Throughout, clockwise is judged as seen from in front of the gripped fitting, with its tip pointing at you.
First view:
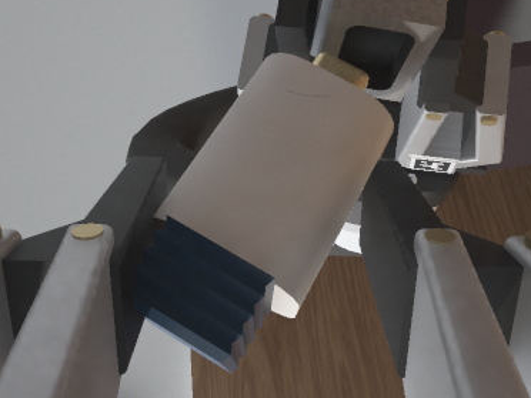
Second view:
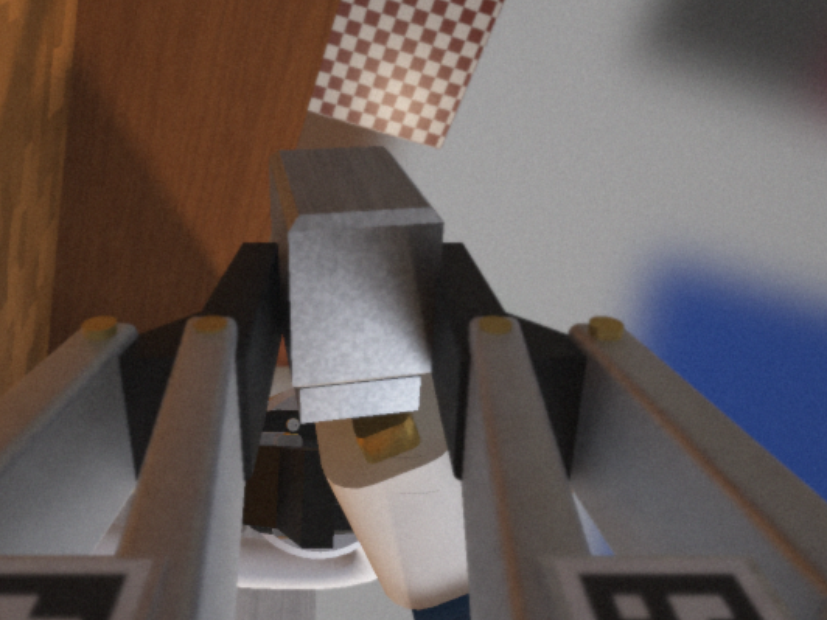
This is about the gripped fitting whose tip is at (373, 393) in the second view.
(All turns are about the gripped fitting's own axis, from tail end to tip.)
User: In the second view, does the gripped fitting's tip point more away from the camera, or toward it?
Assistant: Toward
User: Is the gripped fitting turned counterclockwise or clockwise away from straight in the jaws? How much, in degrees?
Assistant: 0°
